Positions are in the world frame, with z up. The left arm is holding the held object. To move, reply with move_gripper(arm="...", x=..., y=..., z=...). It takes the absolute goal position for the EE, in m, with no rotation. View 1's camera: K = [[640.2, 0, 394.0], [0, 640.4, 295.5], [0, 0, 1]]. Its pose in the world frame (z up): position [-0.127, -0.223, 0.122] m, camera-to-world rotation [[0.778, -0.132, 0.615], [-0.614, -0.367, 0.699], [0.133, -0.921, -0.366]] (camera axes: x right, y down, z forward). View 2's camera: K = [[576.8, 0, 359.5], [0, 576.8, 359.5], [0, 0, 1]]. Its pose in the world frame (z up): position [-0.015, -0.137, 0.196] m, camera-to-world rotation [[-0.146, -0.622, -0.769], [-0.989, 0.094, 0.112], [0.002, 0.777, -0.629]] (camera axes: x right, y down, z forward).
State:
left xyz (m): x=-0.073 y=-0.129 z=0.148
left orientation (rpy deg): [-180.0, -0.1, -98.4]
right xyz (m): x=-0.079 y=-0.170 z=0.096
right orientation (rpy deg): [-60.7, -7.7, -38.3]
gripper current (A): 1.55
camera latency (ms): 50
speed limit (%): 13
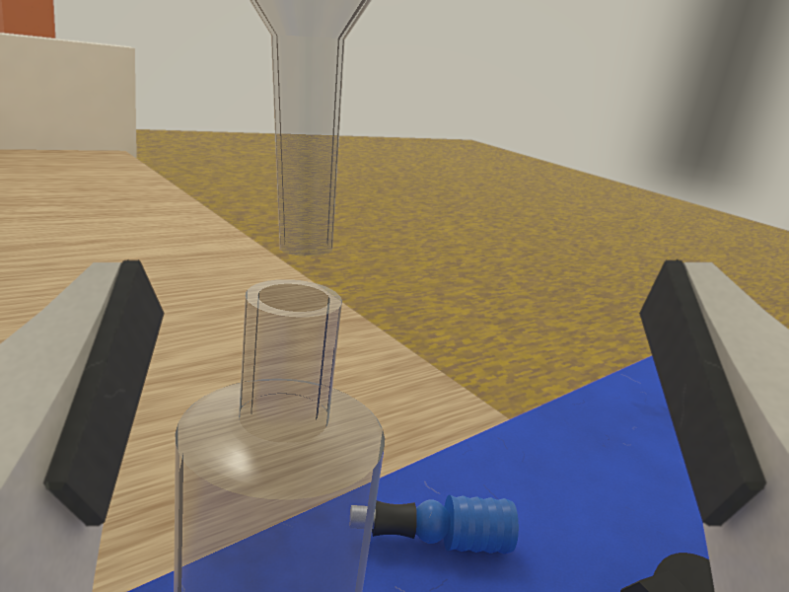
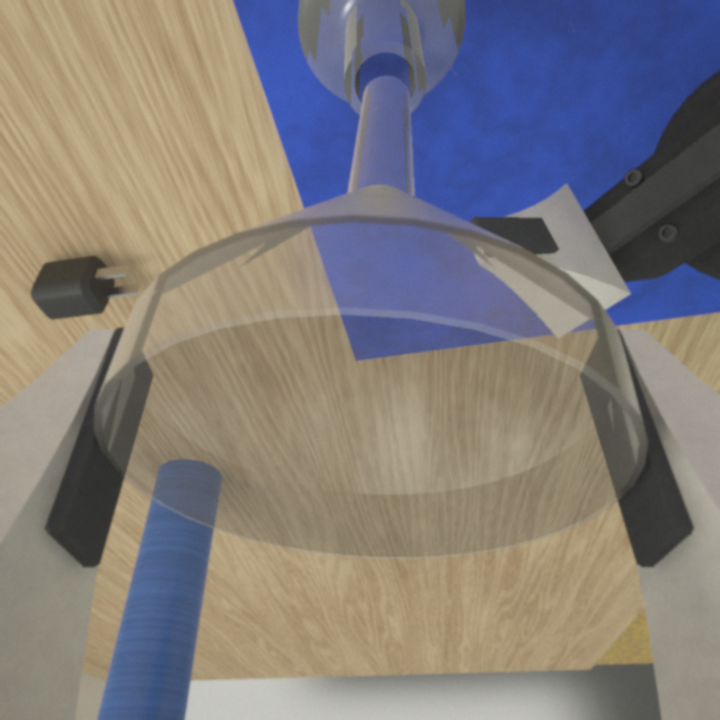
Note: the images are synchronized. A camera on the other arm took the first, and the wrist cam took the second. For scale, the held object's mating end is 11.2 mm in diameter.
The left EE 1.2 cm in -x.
move_gripper(arm="left", x=-0.085, y=-0.129, z=0.148)
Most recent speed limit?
13%
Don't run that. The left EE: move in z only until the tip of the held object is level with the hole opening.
move_gripper(arm="left", x=-0.073, y=-0.129, z=0.139)
